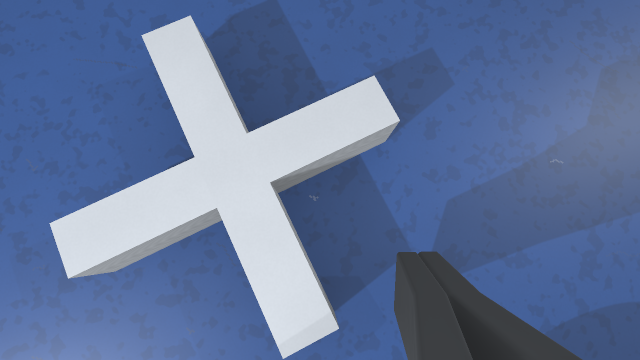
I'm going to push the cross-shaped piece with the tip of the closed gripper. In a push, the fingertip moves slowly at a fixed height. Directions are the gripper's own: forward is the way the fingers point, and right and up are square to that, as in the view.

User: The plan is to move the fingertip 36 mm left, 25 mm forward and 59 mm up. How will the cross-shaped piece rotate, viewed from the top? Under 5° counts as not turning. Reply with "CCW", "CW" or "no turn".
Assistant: CCW
